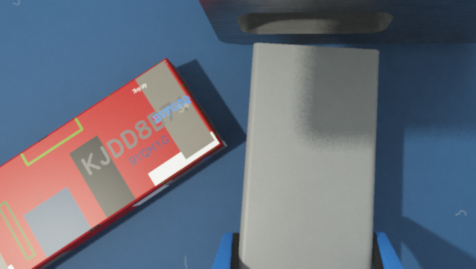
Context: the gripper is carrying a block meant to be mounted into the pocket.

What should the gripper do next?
Swing the block's tail end 3 degrees right, pivoting on its tip. Shift the block 6.8 mm closer to the camera. Then slide it straight in.
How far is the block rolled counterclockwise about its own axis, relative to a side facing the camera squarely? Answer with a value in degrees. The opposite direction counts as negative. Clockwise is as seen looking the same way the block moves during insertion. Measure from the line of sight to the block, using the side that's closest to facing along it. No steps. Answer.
-4
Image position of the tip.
(314, 51)
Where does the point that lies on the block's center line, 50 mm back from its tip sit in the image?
(305, 216)
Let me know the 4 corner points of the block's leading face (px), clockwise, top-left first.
(253, 42), (380, 49), (371, 60), (255, 53)
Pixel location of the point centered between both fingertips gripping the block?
(303, 236)
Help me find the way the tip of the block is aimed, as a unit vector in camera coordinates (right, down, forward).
[0.07, -0.99, 0.15]
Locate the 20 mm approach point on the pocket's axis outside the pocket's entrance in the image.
(313, 90)
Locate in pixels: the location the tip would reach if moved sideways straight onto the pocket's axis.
(313, 45)
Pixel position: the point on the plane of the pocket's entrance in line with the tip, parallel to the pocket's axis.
(314, 30)
